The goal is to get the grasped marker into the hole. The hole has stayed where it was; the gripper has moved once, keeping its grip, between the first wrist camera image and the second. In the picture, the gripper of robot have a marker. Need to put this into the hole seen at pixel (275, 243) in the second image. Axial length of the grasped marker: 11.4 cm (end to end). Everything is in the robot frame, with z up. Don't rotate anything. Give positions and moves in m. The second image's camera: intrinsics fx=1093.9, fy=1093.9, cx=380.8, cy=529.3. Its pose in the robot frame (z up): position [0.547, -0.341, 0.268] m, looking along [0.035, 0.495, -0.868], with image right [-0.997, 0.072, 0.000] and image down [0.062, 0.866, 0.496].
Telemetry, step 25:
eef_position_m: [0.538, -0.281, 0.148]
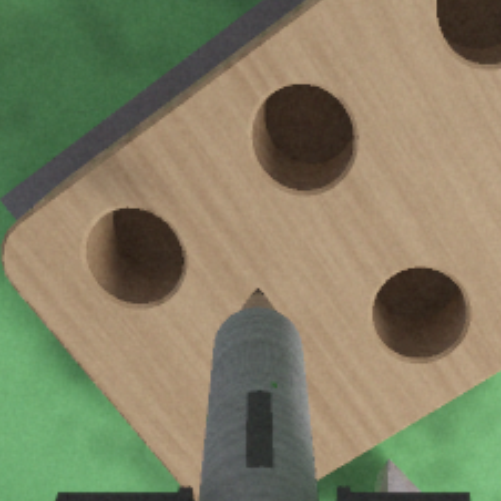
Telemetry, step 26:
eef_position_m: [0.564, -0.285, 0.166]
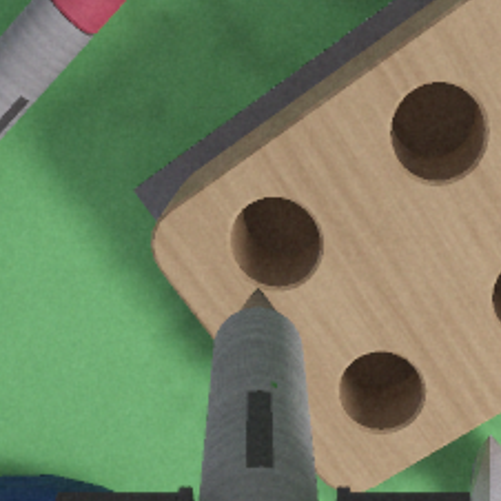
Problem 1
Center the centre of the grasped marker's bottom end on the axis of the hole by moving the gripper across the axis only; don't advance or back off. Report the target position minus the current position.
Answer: [0.001, 0.003, 0.000]

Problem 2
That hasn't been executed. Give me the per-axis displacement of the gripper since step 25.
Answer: [0.026, -0.004, 0.018]

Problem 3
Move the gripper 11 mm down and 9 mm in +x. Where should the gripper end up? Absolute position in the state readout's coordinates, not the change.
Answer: [0.573, -0.285, 0.155]
